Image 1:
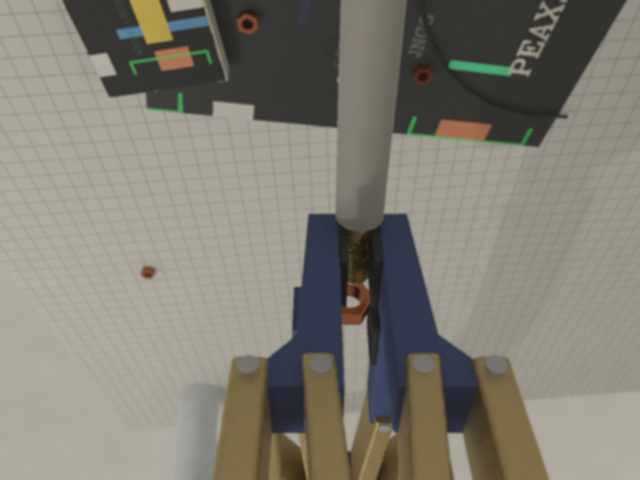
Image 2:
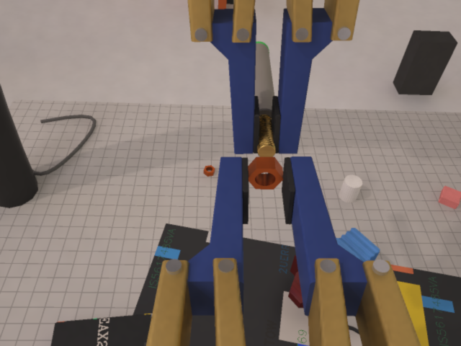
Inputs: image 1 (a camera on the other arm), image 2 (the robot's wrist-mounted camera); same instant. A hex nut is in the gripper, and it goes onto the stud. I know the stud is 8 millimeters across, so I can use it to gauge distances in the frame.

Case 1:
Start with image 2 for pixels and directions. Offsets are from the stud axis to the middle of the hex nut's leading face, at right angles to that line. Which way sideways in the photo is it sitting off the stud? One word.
left
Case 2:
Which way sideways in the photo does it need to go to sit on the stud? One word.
right
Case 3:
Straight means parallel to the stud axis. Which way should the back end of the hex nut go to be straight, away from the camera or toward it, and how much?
Toward the camera, 7.1 degrees.
